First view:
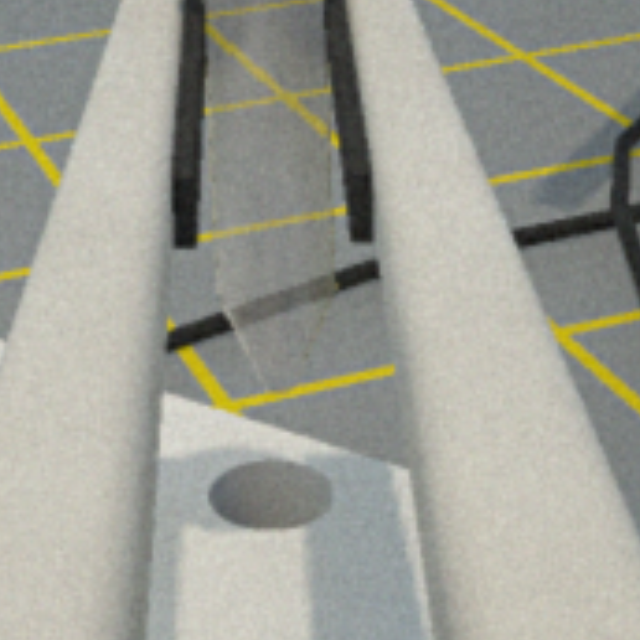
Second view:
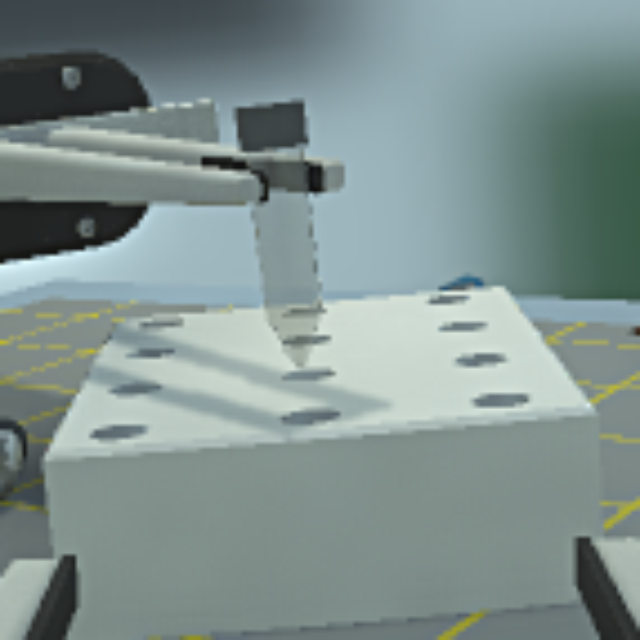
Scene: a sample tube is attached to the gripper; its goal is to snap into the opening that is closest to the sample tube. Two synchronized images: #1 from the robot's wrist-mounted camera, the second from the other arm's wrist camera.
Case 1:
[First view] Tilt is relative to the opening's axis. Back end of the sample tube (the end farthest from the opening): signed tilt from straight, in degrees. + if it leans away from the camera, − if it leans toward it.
-4°
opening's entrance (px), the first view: [271, 494]
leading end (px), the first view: [279, 386]
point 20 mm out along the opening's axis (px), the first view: [262, 276]
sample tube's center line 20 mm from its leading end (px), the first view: [271, 171]
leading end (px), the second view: [300, 363]
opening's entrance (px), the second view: [310, 416]
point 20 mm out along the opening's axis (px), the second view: [300, 308]
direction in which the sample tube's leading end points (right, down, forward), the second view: [0.12, 0.99, 0.09]
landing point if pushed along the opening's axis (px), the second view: [304, 418]
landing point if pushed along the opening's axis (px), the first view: [283, 494]
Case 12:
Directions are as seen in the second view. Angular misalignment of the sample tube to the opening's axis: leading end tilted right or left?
right
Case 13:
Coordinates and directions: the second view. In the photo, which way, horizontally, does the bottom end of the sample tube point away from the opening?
Right
